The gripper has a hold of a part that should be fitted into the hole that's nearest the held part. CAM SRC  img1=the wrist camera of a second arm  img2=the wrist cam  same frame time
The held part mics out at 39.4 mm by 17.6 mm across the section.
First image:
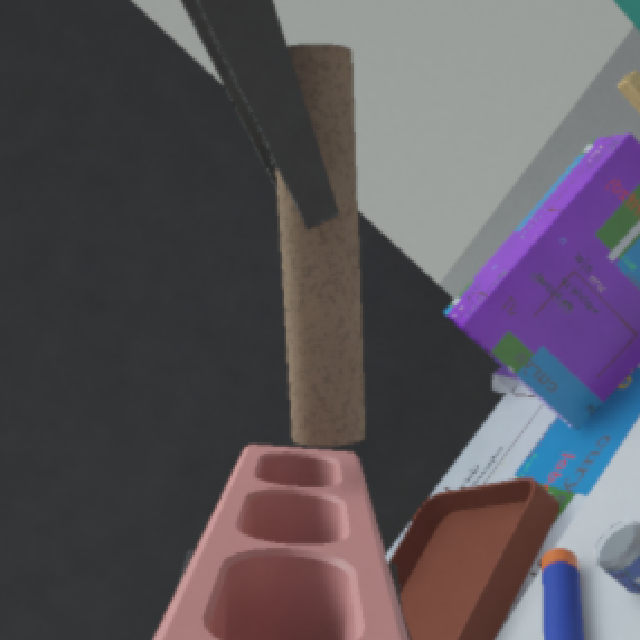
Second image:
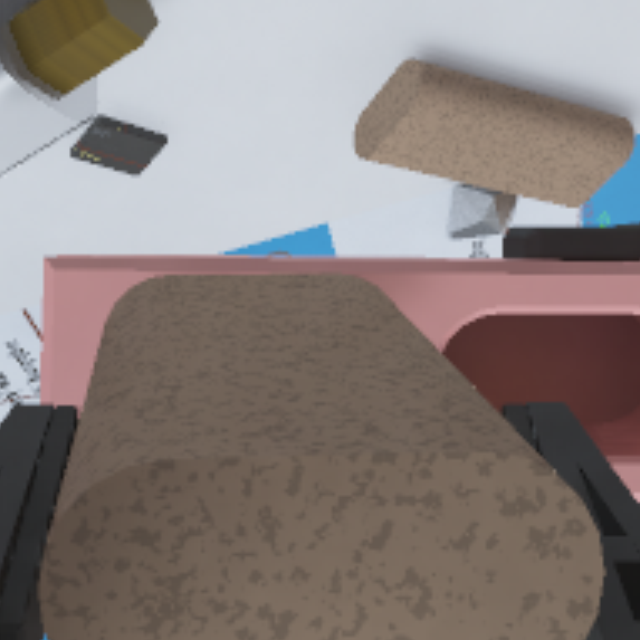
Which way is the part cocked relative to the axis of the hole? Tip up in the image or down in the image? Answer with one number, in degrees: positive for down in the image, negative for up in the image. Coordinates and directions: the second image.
-7
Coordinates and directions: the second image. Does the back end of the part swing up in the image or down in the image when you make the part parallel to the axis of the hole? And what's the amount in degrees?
7° up
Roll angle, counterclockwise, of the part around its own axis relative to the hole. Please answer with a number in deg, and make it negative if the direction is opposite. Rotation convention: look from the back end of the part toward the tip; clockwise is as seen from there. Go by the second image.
1
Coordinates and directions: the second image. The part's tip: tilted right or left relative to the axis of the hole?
Left
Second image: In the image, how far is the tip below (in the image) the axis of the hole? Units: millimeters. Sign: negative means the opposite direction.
-6.7
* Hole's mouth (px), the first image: (298, 467)
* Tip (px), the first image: (327, 427)
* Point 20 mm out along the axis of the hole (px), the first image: (304, 390)
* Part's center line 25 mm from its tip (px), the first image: (323, 328)
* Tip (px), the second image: (254, 340)
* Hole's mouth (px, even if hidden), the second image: (255, 383)
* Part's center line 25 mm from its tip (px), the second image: (267, 385)
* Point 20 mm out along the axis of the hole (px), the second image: (255, 401)
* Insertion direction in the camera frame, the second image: [-0.05, 0.10, 0.99]
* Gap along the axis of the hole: 10.9 mm
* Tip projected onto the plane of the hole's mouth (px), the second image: (254, 334)
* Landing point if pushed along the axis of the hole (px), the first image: (324, 469)
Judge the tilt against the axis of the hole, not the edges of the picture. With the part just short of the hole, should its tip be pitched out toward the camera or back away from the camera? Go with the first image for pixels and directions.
Out toward the camera
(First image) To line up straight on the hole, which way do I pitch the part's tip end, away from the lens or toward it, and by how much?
Toward the lens, 4°
